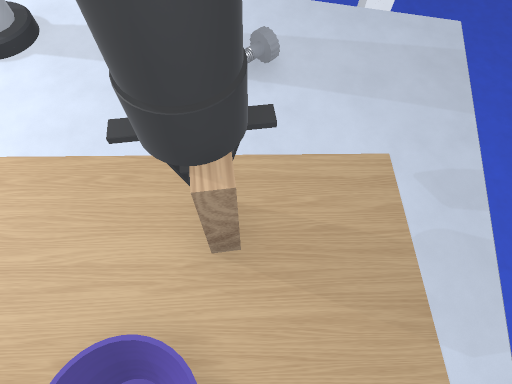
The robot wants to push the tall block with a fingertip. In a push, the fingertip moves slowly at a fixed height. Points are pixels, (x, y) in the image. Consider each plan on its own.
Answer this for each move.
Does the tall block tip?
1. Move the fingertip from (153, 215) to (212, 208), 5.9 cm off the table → Yes.
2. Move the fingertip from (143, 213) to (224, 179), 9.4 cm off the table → Yes.
